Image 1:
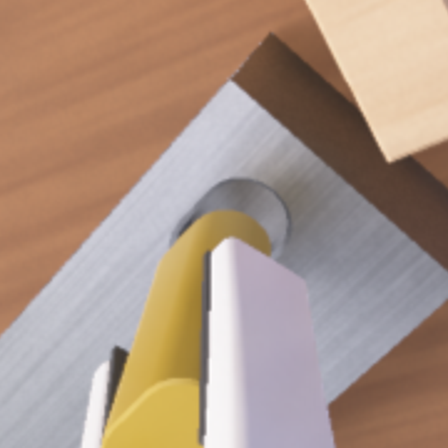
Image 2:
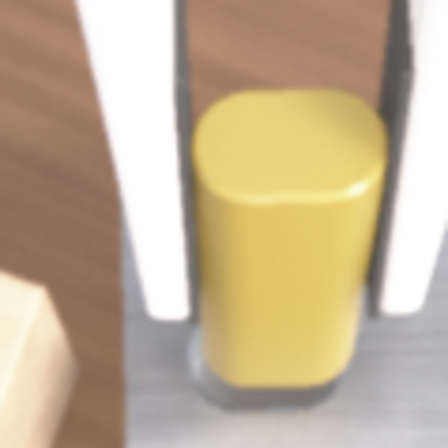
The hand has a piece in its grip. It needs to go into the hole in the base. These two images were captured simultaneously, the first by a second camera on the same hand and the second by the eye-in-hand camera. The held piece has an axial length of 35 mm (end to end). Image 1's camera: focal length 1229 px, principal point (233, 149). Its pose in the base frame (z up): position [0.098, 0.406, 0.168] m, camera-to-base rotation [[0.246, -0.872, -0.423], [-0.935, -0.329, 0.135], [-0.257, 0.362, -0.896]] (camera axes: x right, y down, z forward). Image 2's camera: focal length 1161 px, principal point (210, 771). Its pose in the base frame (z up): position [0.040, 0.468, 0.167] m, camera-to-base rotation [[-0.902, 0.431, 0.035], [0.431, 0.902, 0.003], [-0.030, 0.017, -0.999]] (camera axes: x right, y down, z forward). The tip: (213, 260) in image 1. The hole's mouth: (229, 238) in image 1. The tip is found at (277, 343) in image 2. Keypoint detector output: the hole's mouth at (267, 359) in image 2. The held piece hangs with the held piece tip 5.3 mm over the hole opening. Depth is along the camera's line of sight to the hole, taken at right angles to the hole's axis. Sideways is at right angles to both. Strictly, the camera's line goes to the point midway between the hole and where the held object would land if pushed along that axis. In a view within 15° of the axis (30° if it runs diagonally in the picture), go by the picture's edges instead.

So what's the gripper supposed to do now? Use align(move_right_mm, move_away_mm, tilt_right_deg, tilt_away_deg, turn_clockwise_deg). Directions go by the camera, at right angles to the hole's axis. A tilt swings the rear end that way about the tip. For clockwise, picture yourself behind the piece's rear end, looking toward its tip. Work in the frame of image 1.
align(0.2, -1.1, -10, -2, 0)
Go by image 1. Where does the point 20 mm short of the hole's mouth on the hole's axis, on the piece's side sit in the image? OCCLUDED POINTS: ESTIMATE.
(186, 308)
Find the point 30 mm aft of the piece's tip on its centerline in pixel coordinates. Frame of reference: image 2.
(287, 176)
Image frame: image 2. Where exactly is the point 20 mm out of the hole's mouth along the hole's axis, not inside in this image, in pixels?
(270, 295)
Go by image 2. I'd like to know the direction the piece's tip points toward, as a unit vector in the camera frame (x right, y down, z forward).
[0.02, 0.16, 0.99]
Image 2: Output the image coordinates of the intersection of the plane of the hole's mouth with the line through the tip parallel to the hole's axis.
(276, 359)
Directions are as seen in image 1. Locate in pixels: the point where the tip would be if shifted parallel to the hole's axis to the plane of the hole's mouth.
(224, 243)
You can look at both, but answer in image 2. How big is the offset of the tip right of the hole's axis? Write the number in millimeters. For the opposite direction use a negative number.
1.1
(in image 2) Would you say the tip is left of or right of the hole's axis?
right
